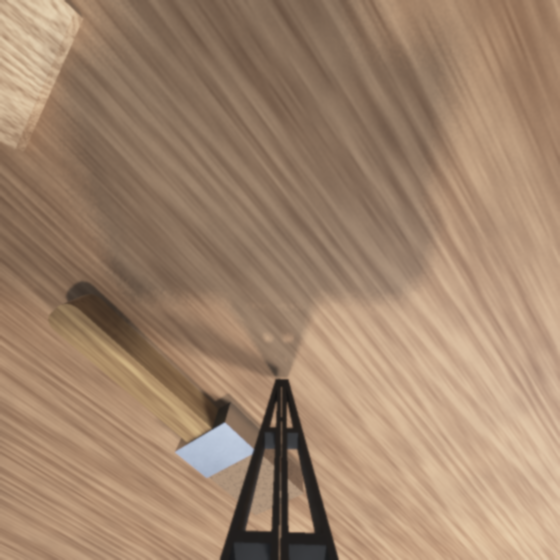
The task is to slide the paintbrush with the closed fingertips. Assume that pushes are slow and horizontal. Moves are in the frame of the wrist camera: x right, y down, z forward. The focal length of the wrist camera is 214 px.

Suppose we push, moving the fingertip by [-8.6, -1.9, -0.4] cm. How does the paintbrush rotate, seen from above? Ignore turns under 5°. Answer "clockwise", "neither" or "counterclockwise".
counterclockwise

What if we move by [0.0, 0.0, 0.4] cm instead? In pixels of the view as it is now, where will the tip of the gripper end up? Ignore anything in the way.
[281, 380]

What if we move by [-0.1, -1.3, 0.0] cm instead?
[280, 357]

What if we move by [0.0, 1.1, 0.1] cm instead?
[281, 403]

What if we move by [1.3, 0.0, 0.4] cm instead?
[305, 379]
